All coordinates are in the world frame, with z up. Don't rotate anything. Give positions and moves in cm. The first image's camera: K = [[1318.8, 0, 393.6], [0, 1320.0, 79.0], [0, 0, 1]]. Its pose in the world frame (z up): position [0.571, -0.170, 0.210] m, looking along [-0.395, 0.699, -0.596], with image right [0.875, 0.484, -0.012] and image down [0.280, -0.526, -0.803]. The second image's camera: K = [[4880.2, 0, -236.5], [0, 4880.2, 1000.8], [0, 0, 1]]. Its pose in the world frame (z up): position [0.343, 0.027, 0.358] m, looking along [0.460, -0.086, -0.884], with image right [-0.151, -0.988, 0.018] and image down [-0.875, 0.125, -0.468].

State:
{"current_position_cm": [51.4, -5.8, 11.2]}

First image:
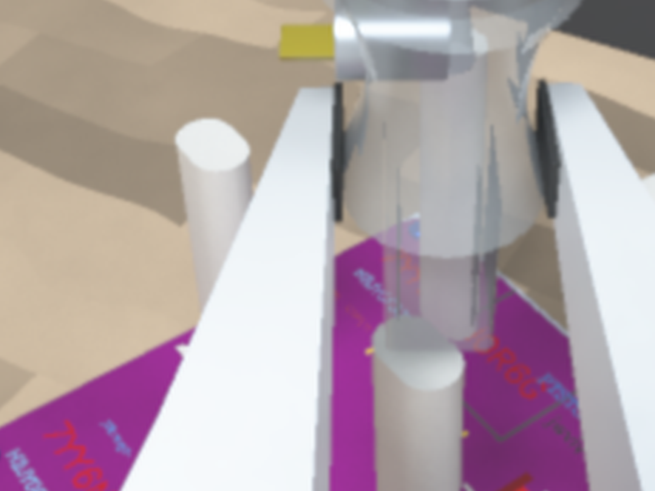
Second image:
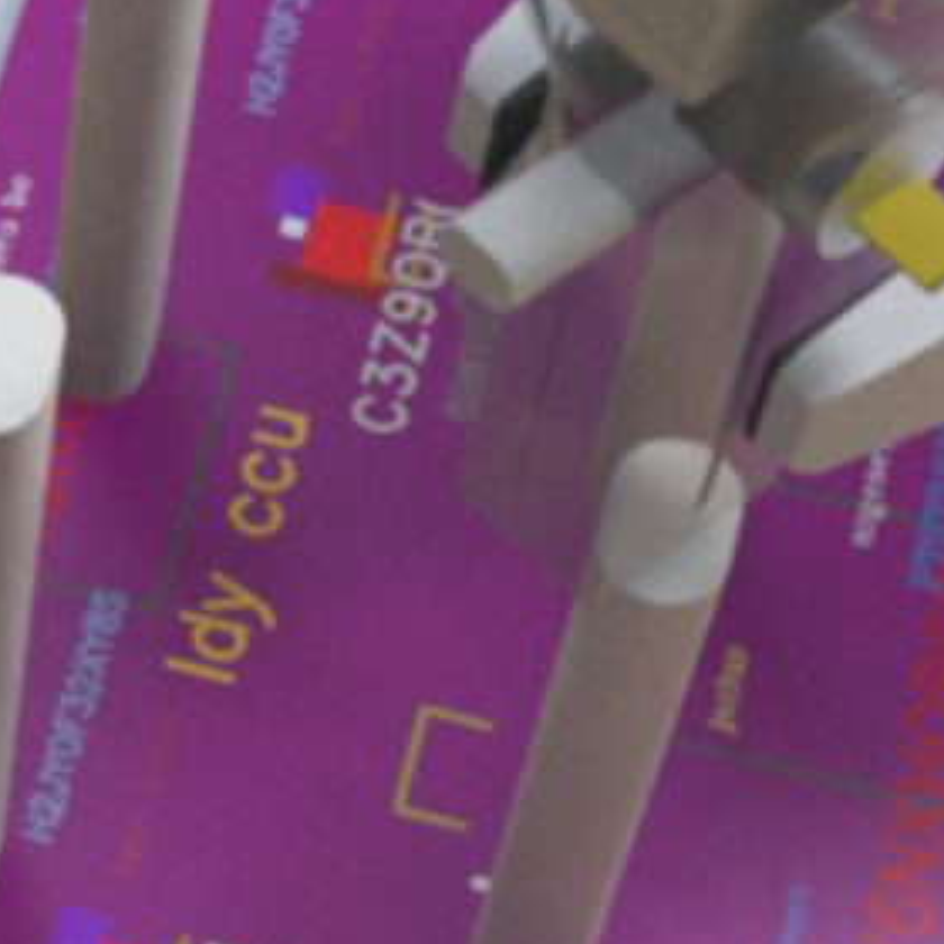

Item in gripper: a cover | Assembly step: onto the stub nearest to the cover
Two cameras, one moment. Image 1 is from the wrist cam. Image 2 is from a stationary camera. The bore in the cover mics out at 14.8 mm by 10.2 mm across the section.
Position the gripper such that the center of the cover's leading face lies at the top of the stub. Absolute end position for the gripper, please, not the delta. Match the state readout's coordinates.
[51.4, -6.3, 10.6]
